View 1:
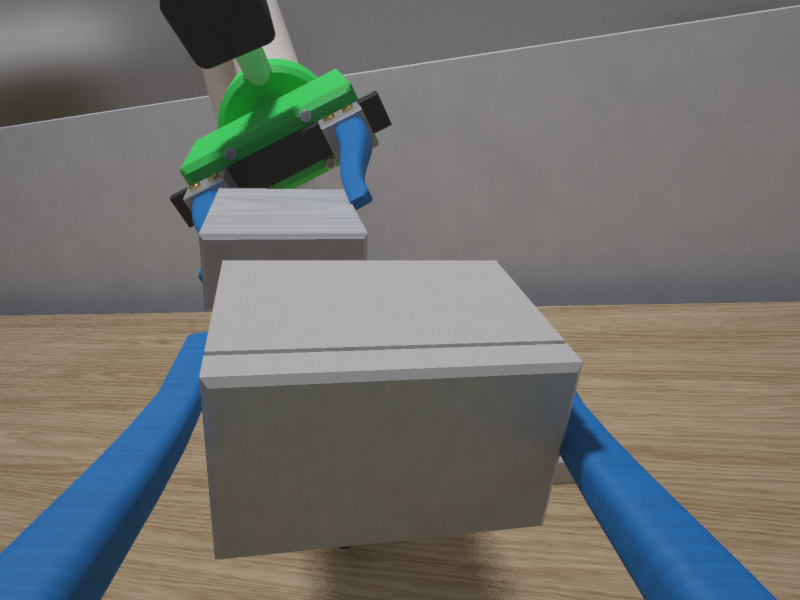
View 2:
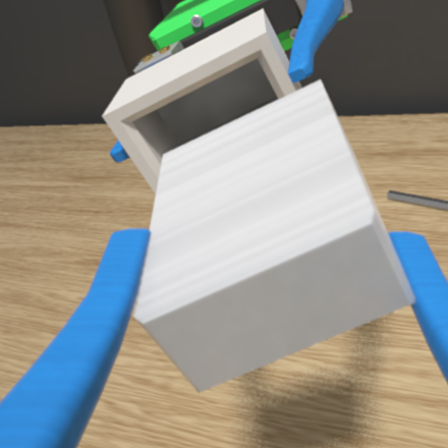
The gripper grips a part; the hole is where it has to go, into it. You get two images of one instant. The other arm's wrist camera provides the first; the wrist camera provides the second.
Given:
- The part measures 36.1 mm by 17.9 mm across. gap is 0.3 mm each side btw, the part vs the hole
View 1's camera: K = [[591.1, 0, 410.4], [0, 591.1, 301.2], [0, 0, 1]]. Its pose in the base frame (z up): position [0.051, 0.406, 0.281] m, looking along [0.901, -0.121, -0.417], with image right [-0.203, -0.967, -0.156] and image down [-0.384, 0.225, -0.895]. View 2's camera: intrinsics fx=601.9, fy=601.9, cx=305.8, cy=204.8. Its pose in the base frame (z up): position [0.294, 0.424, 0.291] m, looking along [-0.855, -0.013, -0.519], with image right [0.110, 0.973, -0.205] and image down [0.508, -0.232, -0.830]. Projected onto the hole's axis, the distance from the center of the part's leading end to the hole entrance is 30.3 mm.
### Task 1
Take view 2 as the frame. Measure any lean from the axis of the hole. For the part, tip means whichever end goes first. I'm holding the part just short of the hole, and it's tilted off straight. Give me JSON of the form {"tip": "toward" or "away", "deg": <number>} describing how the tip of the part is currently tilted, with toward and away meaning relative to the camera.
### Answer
{"tip": "toward", "deg": 4}
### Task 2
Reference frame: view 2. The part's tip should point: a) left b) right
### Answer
b
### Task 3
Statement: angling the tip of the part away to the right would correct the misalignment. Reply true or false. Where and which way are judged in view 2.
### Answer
true
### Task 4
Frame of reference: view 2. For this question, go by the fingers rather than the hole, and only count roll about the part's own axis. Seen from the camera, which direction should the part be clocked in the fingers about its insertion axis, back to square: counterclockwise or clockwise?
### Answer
clockwise
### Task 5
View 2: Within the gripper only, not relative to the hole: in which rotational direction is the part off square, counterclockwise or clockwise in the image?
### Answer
Counterclockwise
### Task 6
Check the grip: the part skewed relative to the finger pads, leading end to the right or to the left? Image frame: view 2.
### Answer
Left
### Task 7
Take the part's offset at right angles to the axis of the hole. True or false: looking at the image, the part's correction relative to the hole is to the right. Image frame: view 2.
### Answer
False
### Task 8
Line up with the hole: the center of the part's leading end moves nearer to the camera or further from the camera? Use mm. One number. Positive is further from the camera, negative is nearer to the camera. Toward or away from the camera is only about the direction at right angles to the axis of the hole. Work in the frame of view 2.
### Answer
6
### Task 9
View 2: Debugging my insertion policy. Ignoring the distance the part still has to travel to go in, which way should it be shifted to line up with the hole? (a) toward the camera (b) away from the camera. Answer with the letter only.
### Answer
b
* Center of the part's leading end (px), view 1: (286, 274)
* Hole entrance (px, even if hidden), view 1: (362, 333)
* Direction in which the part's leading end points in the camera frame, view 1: [0.21, 0.37, -0.91]
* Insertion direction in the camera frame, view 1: [0.20, 0.44, -0.87]
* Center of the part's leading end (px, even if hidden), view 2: (259, 150)
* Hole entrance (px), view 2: (211, 123)
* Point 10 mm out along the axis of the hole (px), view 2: (209, 137)
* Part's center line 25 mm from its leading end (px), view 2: (267, 212)
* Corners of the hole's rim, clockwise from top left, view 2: (130, 124), (257, 60), (290, 122), (168, 182)
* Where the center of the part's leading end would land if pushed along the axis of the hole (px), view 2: (257, 106)
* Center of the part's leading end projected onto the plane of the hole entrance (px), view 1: (289, 342)
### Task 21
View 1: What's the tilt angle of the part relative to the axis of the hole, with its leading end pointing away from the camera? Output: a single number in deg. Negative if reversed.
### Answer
-5
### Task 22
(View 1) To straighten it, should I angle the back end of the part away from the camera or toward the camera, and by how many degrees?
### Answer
Toward the camera, 5 degrees
